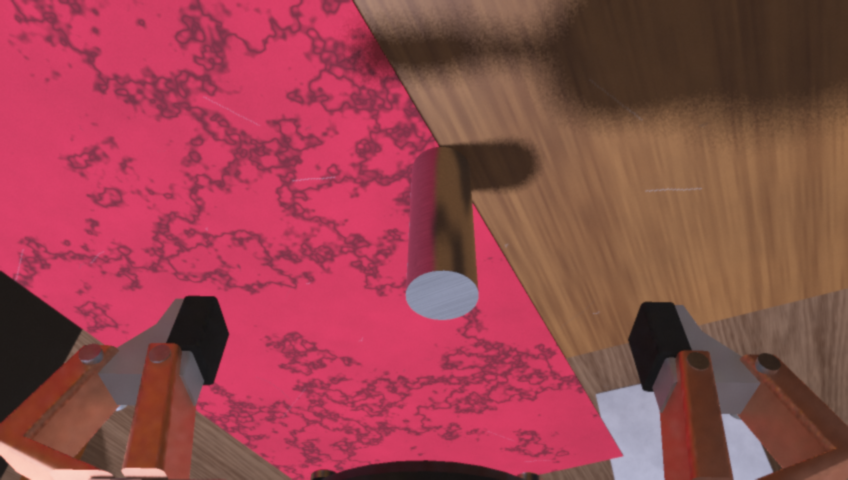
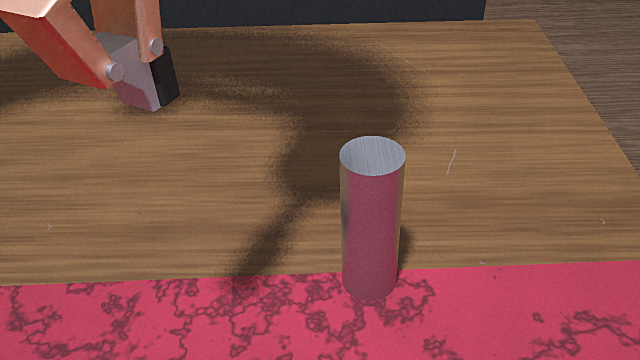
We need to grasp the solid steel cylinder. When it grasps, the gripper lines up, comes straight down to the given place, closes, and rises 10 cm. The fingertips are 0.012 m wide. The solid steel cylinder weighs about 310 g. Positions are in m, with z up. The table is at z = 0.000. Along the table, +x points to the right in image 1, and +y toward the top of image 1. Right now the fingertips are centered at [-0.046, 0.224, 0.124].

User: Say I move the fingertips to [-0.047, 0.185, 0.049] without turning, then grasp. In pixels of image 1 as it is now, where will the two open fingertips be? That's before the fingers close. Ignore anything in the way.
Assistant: [296, 230] and [560, 233]

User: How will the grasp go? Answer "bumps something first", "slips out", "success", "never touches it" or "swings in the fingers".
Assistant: success

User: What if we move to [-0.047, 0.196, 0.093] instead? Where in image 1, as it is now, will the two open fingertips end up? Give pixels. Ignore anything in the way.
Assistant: [265, 295] and [585, 299]

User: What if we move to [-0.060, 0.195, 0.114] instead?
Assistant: [207, 350] and [553, 355]

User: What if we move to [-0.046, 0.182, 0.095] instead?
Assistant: [274, 330] and [582, 334]

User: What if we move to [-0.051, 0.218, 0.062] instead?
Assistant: [261, 183] and [567, 186]
